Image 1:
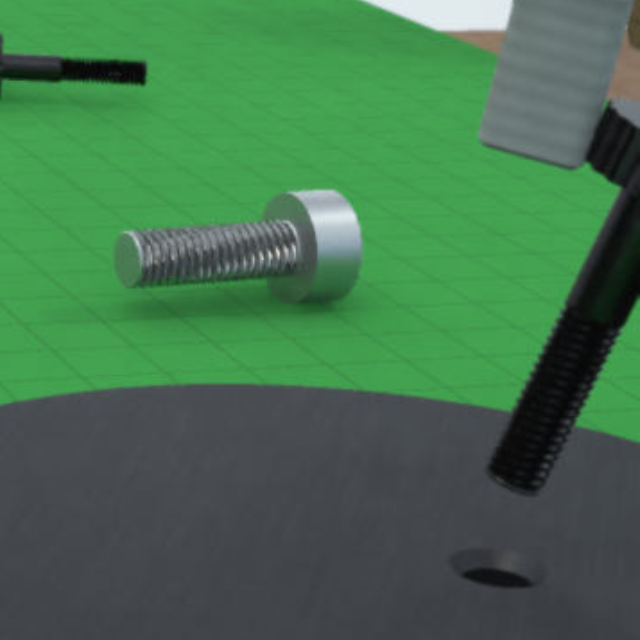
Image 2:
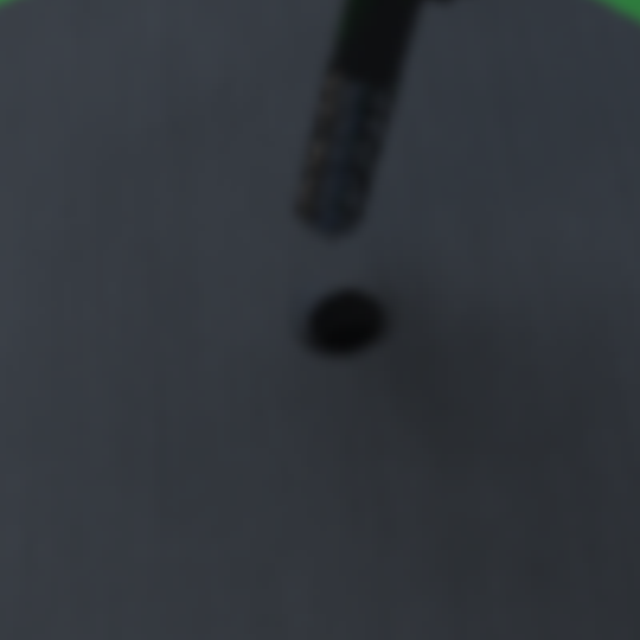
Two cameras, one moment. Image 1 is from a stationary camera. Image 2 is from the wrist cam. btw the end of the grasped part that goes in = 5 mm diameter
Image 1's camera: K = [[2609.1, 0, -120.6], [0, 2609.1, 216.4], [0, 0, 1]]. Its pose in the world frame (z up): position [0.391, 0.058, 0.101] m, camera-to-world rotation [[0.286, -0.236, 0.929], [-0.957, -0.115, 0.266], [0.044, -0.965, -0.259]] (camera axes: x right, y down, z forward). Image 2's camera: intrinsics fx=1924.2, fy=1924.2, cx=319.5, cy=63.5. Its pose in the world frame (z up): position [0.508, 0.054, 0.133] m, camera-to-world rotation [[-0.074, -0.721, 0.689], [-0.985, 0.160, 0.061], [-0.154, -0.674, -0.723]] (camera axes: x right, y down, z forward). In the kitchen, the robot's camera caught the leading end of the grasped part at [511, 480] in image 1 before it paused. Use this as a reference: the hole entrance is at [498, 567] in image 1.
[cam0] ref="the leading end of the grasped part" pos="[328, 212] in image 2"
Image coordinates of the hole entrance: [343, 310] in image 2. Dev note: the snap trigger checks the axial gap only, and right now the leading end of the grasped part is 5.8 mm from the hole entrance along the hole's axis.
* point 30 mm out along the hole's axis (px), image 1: [540, 196]
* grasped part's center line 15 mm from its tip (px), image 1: [593, 315]
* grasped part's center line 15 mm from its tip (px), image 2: [367, 63]
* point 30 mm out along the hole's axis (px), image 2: [268, 12]
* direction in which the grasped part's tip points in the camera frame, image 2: [-0.16, 0.69, 0.71]
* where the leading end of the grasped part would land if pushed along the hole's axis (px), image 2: [340, 263]
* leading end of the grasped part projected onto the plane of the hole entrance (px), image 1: [503, 549]

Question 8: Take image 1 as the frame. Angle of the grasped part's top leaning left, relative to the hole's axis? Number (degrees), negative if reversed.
-18

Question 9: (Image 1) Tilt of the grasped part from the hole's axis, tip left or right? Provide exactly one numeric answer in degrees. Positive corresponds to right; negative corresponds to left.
-18

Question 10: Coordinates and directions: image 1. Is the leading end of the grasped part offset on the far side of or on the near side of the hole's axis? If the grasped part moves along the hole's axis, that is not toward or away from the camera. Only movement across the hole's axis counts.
far side

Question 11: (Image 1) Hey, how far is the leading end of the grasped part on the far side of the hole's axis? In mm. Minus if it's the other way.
4
